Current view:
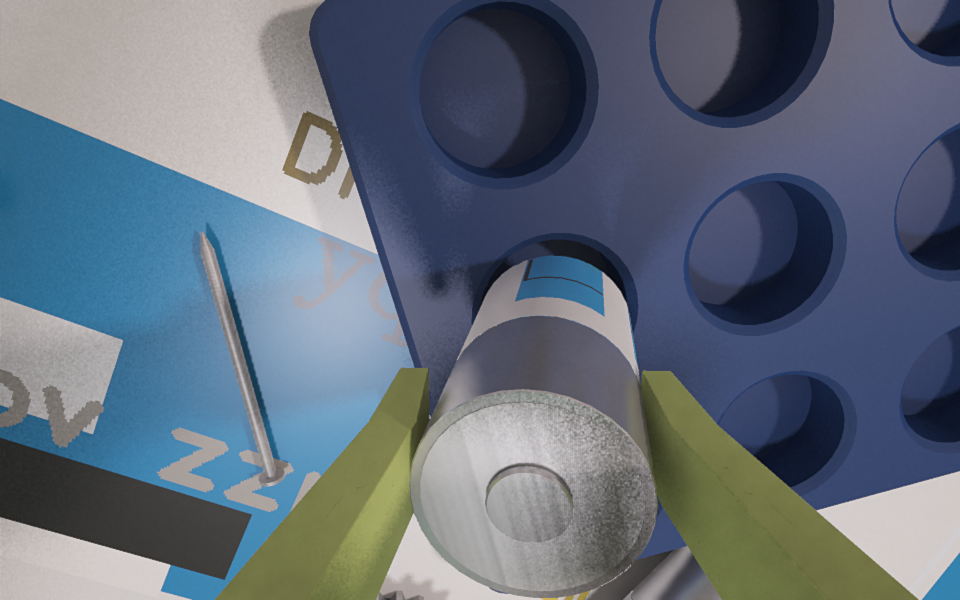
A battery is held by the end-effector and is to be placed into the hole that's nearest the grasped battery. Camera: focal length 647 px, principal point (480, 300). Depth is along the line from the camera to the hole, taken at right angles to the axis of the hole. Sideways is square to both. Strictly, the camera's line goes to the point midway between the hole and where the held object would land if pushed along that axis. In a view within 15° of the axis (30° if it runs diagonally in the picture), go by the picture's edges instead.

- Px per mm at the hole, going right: 4.5

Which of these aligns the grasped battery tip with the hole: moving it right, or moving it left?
Right

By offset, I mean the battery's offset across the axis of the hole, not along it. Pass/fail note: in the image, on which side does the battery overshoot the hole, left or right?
Left
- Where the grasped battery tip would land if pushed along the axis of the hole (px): (550, 320)
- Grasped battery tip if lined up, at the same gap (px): (559, 321)
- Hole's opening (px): (555, 315)
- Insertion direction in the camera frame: [-0.09, -0.33, 0.94]
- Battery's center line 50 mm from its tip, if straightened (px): (621, 453)
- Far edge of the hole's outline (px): (588, 373)
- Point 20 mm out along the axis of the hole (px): (576, 351)
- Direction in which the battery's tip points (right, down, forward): [0.16, -0.34, 0.93]
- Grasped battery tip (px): (553, 327)

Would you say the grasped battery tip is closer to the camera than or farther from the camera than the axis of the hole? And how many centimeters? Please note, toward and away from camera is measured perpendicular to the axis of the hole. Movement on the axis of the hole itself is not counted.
Farther, 0.06 cm

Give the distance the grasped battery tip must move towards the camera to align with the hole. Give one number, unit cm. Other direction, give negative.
0.06

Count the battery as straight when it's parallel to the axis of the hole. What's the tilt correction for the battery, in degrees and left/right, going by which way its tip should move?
13.0° left

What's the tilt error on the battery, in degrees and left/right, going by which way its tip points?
13.0° right
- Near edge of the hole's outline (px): (520, 252)
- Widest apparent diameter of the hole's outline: 151 px
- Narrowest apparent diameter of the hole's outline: 138 px
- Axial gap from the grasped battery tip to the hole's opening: 0.40 cm
